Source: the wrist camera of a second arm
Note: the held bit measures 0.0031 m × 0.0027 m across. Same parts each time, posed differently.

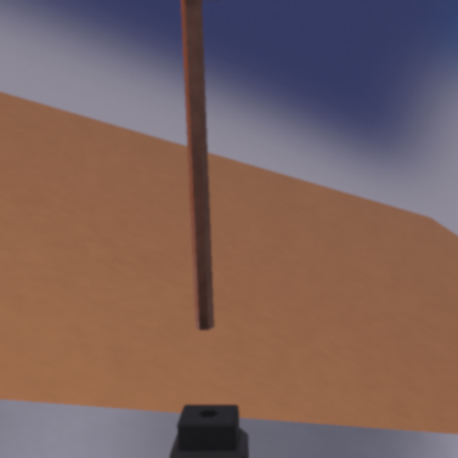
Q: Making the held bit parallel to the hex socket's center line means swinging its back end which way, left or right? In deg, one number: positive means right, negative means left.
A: 0

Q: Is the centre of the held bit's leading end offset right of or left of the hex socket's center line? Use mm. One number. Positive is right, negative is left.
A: 0

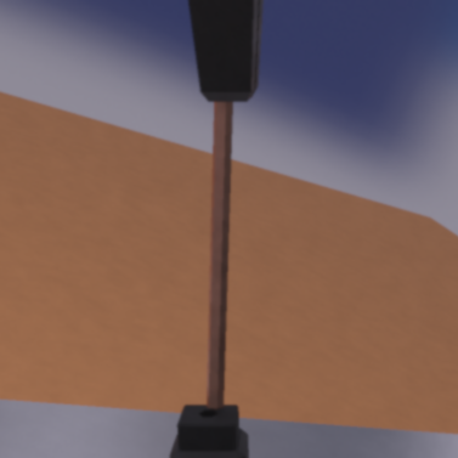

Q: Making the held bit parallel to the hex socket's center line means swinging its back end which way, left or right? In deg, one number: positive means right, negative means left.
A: -4

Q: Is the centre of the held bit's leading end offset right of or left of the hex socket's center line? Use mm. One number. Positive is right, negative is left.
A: +1
